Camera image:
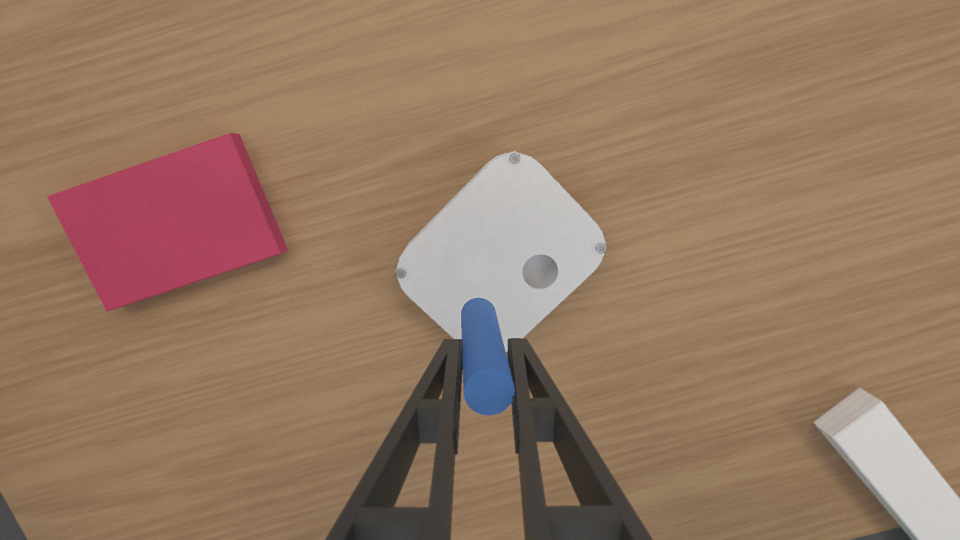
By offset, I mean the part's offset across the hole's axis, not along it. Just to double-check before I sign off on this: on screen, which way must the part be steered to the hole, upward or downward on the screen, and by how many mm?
Upward, 5.9 mm
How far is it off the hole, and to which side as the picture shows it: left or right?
25.1 mm to the left
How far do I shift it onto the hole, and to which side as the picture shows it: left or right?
25.1 mm to the right
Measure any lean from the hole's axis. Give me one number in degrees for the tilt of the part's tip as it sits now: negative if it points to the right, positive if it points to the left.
+2°
